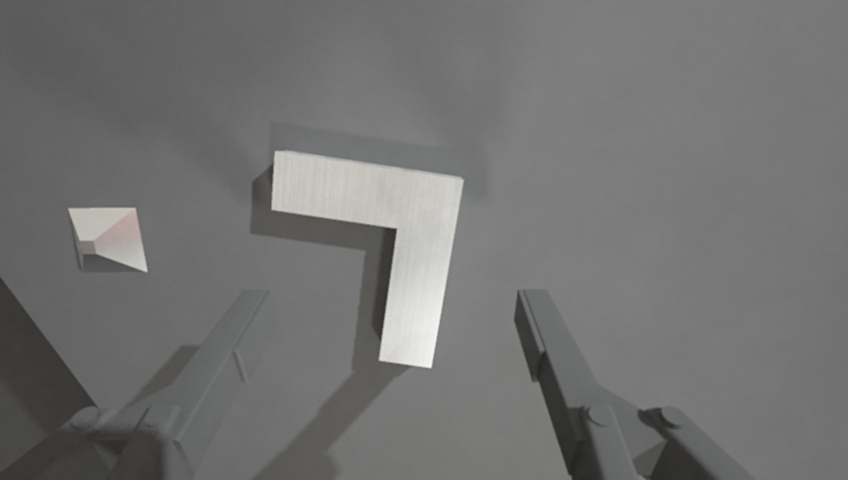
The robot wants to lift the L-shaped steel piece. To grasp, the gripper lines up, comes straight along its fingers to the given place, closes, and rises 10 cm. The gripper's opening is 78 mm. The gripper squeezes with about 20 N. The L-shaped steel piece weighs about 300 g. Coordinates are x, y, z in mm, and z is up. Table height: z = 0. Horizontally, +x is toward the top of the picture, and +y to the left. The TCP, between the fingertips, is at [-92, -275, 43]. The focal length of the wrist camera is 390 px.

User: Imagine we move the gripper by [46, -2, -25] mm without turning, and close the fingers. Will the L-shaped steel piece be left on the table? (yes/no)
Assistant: yes

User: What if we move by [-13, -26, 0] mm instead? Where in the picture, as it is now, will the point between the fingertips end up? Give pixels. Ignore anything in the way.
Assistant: [473, 340]

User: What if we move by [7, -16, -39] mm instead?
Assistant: [441, 252]
